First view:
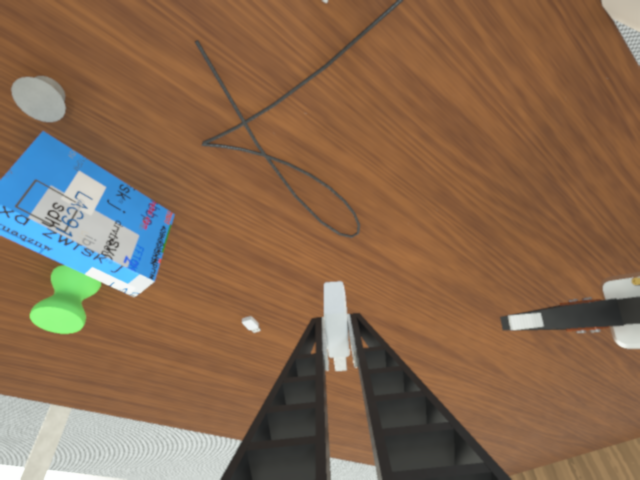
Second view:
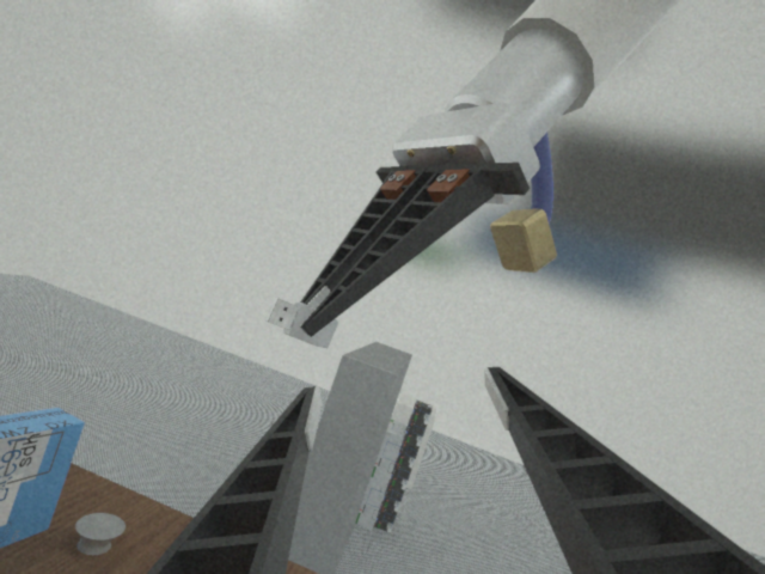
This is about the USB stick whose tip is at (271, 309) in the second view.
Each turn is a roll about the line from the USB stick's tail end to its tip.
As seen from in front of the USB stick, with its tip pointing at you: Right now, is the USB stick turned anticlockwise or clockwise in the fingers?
anticlockwise
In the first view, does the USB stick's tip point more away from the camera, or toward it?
away
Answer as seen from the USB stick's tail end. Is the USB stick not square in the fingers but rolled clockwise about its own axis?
yes
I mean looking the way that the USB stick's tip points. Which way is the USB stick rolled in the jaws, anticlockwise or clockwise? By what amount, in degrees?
clockwise, 3.6°
